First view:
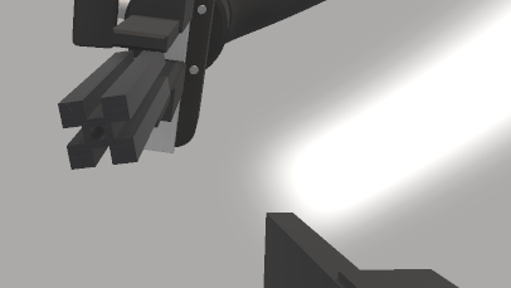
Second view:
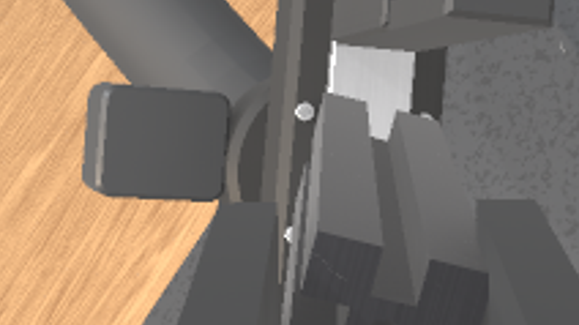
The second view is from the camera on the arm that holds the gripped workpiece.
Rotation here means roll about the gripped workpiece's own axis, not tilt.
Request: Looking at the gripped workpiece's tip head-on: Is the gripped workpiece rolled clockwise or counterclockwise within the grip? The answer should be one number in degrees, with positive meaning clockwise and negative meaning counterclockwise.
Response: -15
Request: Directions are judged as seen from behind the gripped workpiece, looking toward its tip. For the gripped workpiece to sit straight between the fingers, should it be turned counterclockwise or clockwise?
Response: Counterclockwise
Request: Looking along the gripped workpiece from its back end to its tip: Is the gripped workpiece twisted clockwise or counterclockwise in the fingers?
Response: Clockwise
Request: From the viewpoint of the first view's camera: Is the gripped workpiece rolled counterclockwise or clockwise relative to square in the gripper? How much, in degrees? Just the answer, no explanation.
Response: 15° counterclockwise
